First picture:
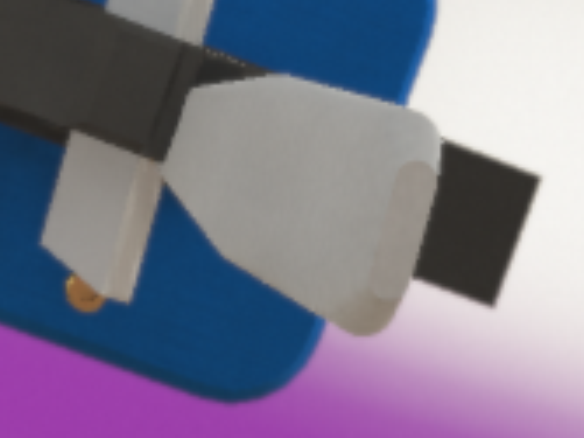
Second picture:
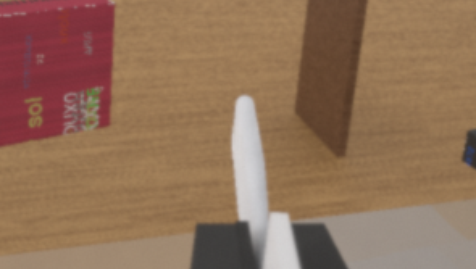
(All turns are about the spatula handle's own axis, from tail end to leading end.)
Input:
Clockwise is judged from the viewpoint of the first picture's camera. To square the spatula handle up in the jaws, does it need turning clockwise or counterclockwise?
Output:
clockwise

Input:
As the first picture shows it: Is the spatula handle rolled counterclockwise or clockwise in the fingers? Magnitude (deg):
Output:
counterclockwise, 5°

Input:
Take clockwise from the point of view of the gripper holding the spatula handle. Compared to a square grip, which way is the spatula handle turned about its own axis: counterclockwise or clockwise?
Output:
clockwise

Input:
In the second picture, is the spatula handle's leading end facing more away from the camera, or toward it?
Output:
away

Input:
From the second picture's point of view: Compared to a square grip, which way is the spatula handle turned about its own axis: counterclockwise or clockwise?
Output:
clockwise
